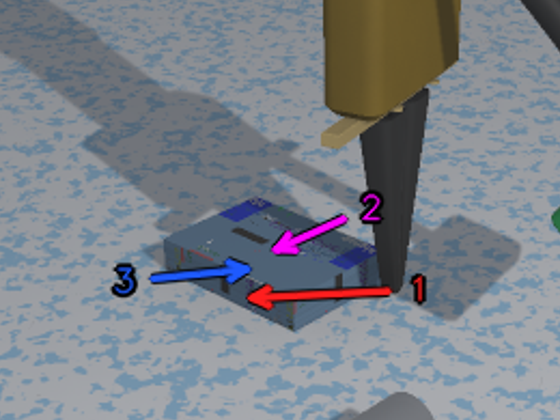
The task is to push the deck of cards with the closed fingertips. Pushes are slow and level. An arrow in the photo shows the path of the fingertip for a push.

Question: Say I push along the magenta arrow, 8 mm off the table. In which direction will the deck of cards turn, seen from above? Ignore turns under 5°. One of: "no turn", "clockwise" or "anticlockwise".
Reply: anticlockwise
